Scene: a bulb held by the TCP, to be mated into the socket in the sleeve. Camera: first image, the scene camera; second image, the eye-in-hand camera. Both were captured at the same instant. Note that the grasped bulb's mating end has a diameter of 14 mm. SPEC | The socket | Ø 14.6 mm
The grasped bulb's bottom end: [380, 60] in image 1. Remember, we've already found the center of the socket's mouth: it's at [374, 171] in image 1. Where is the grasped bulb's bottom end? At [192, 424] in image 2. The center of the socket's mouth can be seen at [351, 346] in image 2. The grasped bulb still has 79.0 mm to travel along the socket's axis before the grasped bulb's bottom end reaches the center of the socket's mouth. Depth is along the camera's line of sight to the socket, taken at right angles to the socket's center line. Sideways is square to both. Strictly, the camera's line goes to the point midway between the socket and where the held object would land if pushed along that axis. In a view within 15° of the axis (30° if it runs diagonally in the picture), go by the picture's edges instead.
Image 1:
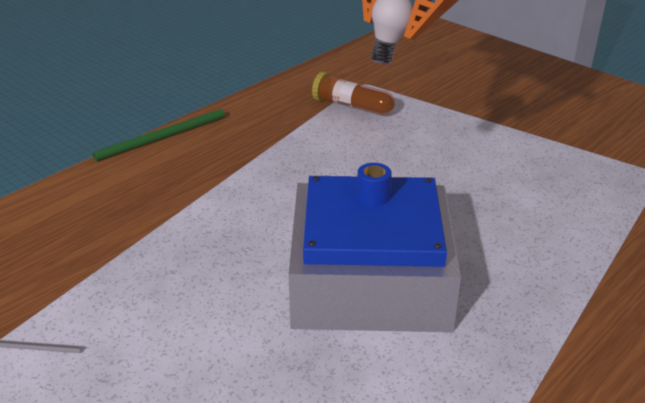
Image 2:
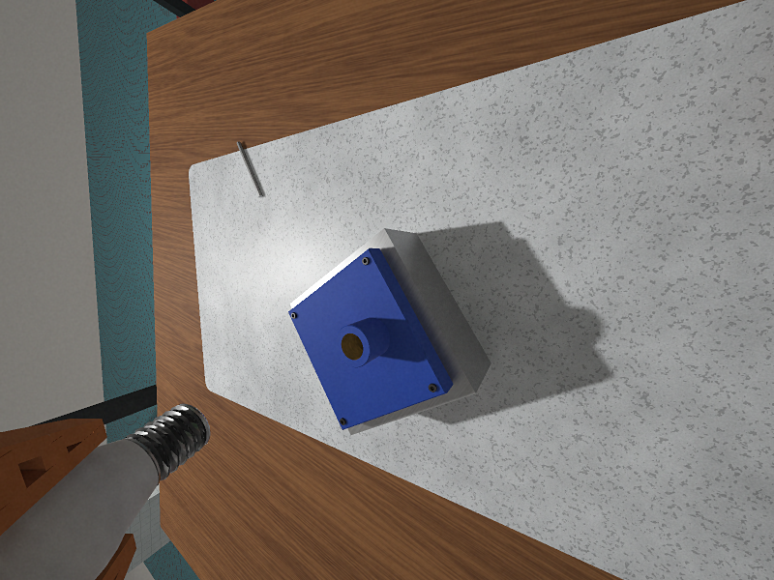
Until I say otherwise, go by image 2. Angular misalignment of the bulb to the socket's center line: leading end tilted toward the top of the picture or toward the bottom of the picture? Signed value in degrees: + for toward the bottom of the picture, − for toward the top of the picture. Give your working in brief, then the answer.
Leading end at [192, 424]
30 mm back along its center line: [31, 541]
If it were straight, that would be at [11, 511]
The difference has a component of 35.8 px toward the bottom of the picture
At about 5.79 px/mm, that's 35.8 / 5.79 = 6.2 mm
Its rear end leans asin(6.2 / 30) = 12° that way, so its leading end points toward the top of the picture
Answer: -12
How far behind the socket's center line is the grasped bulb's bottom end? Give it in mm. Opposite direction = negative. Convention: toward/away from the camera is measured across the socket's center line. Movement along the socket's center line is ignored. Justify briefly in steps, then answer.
Image 2: leading end at [192, 424], socket at [351, 346]
Image 1: leading end at [380, 60], socket at [374, 171]
Let g be the gap along the axis, d the offset away from image 2's camera, and s the offset downward in image 2
s ≈ 0.5 mm
In image 2 it looks 48.3 mm out along the axis: 0.66 g + 0.75 d = 48.3
In image 1 it looks 69.0 mm out along the axis: 0.84 g - 0.55 d = 69.0
Solving: g = 78.9 mm, d = -5.0 mm
Answer: -5.0
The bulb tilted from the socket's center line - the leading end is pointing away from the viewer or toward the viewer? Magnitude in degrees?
9° away
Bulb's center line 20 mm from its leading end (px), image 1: [388, 29]
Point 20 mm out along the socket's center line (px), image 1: [375, 146]
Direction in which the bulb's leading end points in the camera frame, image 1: [-0.22, 0.87, 0.44]
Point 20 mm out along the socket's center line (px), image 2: [326, 359]
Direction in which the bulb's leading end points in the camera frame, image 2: [0.27, -0.21, 0.94]
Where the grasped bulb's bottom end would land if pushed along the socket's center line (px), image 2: [359, 344]
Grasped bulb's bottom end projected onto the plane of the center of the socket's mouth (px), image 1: [375, 167]
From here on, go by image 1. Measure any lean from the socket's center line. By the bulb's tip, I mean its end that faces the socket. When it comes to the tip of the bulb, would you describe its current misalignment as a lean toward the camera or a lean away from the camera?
Toward
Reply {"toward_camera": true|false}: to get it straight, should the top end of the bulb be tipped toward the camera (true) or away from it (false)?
{"toward_camera": true}
